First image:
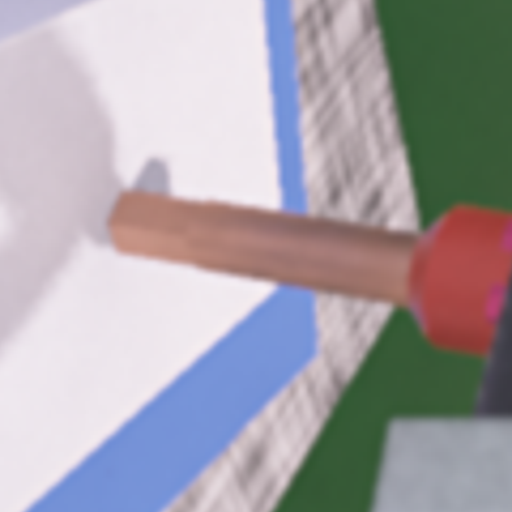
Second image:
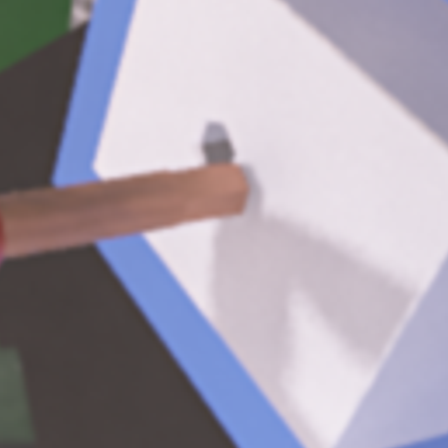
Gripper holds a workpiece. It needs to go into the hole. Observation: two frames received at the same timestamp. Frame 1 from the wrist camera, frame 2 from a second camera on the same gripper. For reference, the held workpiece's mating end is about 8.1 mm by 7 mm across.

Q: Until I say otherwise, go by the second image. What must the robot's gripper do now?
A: Twist the workpiece 7.3° clockwise, as seen from its tail end. Move the workpiece 5.8 mm toward the top of the picture and 5.6 mm to the far side. Then guide it straight in.
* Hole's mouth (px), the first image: (157, 191)
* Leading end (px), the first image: (125, 221)
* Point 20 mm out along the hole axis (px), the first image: (311, 221)
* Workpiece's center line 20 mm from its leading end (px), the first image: (289, 249)
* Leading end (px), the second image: (234, 187)
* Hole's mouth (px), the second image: (212, 149)
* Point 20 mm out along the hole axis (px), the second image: (86, 172)
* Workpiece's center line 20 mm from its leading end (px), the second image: (101, 210)
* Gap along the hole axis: 1.5 mm
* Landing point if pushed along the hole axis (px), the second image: (244, 185)
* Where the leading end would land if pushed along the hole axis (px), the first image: (114, 218)
